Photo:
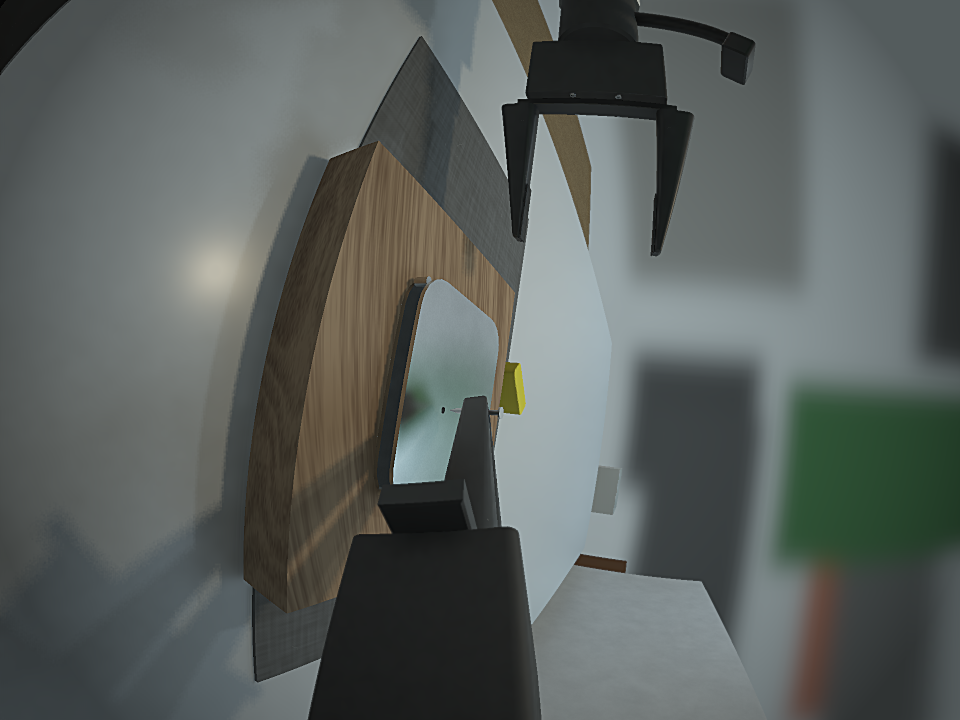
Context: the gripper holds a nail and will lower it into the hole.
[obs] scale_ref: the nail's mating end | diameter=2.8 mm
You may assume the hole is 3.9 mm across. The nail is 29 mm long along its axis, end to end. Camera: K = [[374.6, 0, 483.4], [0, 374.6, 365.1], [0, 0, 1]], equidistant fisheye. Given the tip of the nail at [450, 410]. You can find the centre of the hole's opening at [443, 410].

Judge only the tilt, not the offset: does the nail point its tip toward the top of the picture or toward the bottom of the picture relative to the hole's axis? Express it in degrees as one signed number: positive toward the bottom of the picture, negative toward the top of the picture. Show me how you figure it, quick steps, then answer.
Tip at [450, 410]
20 mm back along its center line: [484, 412]
If it were straight, that would be at [484, 414]
The difference has a component of 2.6 px toward the top of the picture
At about 1.96 px/mm, that's 2.6 / 1.96 = 1.3 mm
Its tail end leans asin(1.3 / 20) = 4° that way, so its tip points toward the bottom of the picture
Answer: 4
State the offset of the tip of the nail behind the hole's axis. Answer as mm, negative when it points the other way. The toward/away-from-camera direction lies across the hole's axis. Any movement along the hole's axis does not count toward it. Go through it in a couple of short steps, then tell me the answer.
Tip at [450, 410], hole at [443, 410]
Gap along the axis ≈ 6.5 mm
Pushed straight in, it lands at [439, 408]
Its miss has a component of 3.5 px toward the viewer
Scale that way ≈ 0.92 px/mm
Offset = 3.5 / 0.92 = 3.8 mm
Answer: -3.8
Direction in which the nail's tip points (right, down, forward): [-0.91, 0.00, 0.41]
